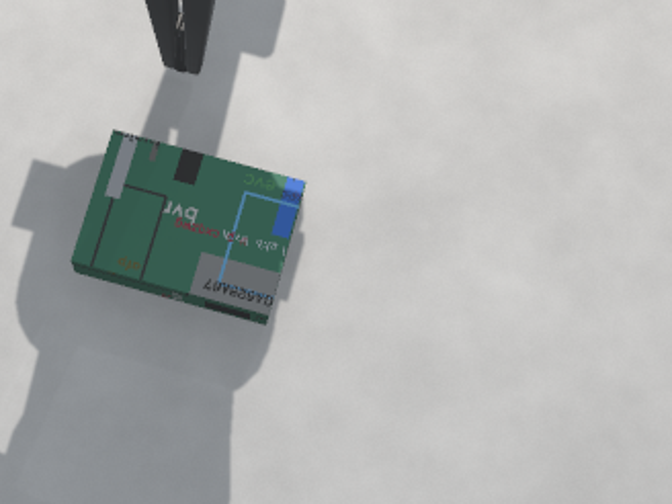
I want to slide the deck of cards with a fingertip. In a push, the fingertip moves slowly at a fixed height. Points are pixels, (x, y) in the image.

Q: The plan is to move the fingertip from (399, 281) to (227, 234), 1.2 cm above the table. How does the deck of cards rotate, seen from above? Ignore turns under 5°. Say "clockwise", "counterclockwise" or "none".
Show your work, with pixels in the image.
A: In the image, it goes mostly left.
The center of mass is at (189, 227).
The push's line passes through the center of mass.
Pushing left, through the center of mass, slides it with almost no turn.
Answer: none
